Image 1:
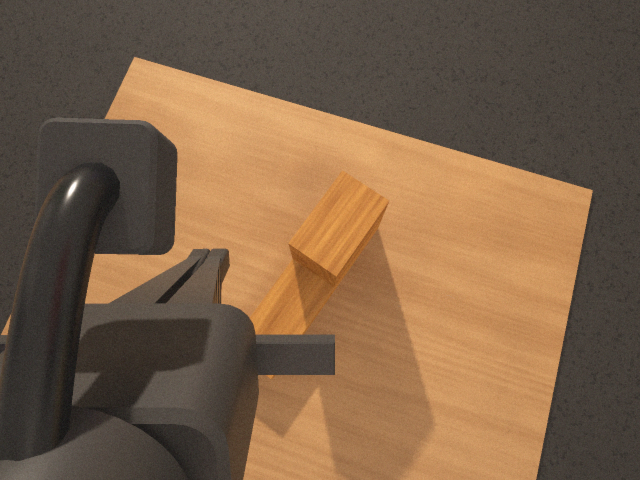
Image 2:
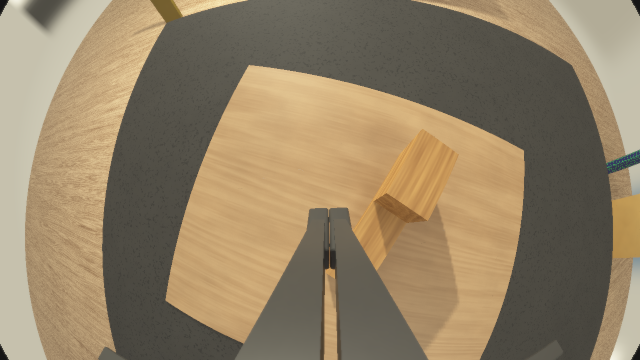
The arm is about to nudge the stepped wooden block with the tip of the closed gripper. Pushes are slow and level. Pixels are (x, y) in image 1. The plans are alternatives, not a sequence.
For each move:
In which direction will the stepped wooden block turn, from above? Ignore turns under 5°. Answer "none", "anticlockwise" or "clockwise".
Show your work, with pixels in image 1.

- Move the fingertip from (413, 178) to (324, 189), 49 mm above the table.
Center of mass: (323, 257)
Looking along the push, its line passes 41 mm right of the center of mass.
Pushing on the right turns it counterclockwise.
Answer: anticlockwise

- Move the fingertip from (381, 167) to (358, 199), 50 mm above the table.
Center of mass: (323, 257)
The line of the push goes through the center of mass.
That leaves almost no lever to turn it.
Answer: none

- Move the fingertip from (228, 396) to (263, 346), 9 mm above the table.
Center of mass: (323, 257)
Looking along the push, its line passes 1 mm right of the center of mass.
That leaves almost no lever to turn it.
Answer: none
